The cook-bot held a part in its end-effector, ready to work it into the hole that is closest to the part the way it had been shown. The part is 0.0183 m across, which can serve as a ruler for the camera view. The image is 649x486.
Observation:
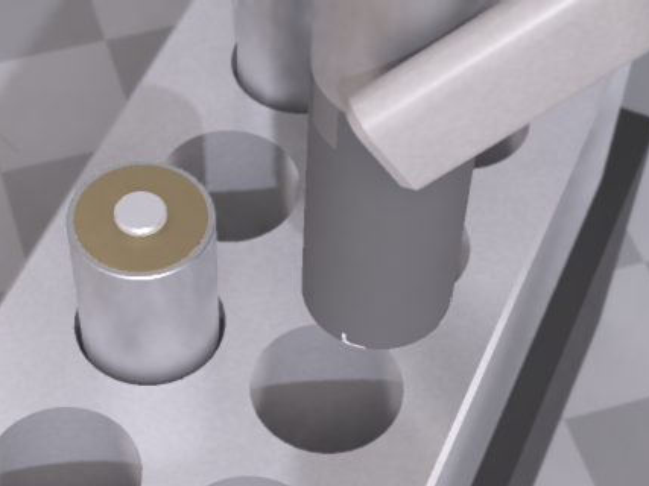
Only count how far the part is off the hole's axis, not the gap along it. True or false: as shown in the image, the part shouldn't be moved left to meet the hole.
False

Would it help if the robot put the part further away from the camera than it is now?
No

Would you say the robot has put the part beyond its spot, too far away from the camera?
Yes
